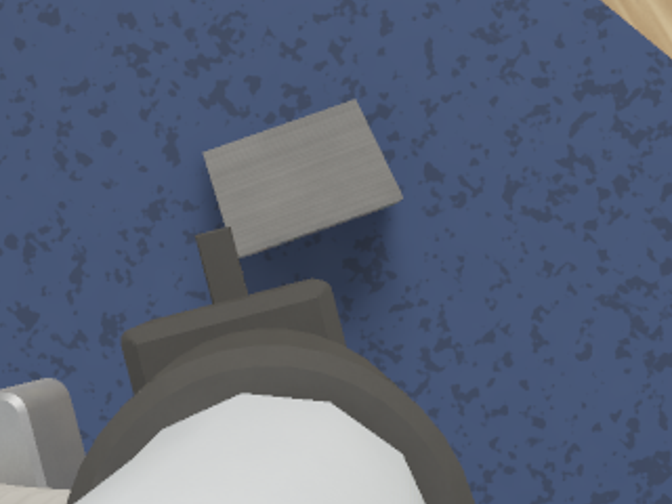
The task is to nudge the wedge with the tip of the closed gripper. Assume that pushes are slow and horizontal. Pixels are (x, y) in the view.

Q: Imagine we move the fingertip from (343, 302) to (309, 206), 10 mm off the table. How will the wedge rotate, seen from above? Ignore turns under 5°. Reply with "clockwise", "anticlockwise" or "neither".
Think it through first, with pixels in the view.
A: In the view, it goes mostly up.
The center of mass is at (303, 192).
The push's line passes through the center of mass.
Pushing up, through the center of mass, slides it with almost no turn.
Answer: neither
